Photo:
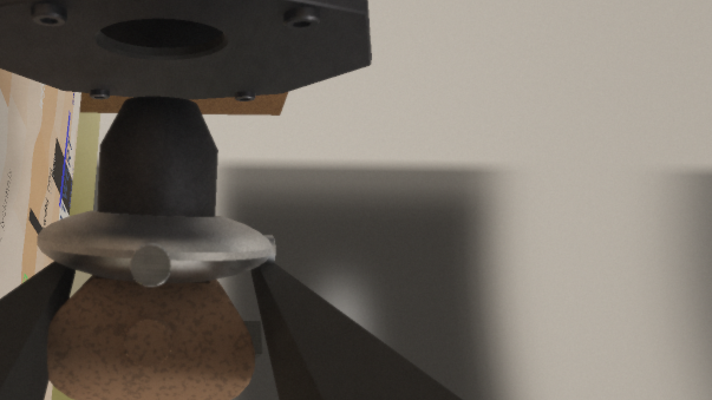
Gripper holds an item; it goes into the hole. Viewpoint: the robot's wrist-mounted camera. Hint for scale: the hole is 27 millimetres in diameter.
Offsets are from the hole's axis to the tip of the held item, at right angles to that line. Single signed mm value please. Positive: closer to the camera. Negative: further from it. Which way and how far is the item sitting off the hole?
-5

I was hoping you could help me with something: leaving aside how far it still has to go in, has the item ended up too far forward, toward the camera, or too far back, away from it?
back

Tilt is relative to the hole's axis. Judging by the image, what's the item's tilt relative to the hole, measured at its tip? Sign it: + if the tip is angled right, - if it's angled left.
1.7°

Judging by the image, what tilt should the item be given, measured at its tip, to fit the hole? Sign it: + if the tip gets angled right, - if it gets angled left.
-1.7°

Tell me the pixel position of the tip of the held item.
(161, 103)

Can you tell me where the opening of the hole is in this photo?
(161, 42)

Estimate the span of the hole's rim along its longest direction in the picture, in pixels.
126 px

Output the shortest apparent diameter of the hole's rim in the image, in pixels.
39 px

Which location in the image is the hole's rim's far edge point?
(161, 59)

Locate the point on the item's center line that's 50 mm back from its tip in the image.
(151, 324)

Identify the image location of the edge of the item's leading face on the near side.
(161, 96)

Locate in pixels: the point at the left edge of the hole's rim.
(98, 40)

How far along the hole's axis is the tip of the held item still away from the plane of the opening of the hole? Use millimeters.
12 mm

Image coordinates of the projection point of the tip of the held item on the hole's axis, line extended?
(160, 98)

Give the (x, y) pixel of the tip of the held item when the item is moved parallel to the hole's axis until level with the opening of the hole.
(161, 49)
